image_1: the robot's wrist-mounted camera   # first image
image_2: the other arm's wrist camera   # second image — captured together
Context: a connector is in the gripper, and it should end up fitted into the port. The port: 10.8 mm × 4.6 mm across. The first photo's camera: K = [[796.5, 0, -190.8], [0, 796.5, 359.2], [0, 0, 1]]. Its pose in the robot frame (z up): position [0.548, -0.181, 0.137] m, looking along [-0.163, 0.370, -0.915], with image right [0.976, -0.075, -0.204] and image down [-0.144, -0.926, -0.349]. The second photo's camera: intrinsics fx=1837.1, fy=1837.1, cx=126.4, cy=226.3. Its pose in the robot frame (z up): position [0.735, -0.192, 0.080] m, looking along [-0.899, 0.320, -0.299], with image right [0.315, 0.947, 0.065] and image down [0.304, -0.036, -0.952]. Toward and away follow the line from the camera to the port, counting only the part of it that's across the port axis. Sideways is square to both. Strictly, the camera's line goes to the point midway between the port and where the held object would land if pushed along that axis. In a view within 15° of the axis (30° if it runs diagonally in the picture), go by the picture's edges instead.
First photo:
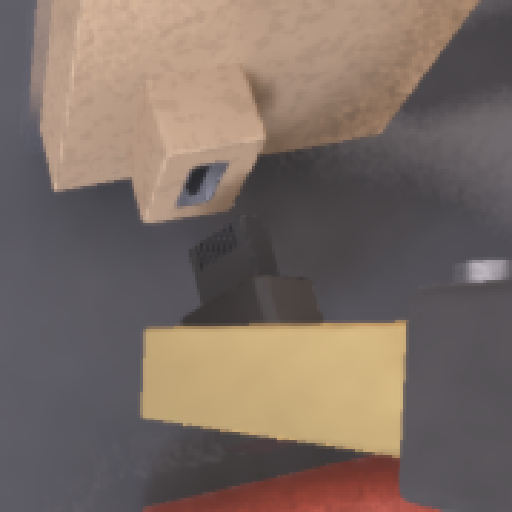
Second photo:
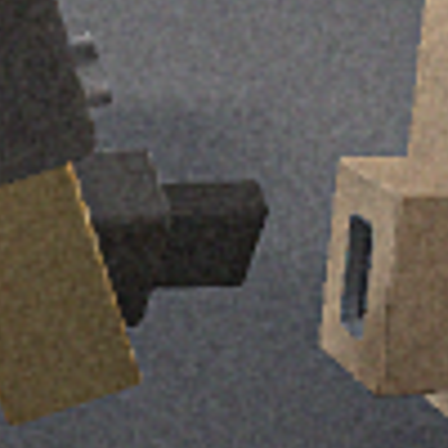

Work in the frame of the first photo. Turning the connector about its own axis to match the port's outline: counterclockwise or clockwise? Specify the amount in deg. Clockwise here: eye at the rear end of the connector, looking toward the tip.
28.3° counterclockwise

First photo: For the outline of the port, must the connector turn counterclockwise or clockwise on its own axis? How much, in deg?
28.3° counterclockwise

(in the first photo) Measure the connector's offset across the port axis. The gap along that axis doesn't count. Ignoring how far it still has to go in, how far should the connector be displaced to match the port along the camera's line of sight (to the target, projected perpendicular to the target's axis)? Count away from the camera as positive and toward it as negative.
+4.3 mm

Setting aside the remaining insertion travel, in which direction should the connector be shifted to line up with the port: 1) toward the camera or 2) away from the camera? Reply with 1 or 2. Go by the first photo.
2
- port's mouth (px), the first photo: [200, 185]
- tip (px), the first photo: [223, 234]
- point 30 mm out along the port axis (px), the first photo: [257, 371]
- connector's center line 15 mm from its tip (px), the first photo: [251, 333]
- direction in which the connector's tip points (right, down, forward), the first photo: [-0.06, -0.93, 0.36]
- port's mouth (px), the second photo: [356, 275]
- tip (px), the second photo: [250, 233]
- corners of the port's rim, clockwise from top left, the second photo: [352, 213], [373, 228], [361, 338], [340, 321]
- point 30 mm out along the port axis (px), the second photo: [47, 290]
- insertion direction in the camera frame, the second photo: [0.95, -0.04, 0.32]
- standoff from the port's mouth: 10.9 mm
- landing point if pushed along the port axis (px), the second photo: [358, 229]
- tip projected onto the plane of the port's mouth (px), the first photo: [203, 169]
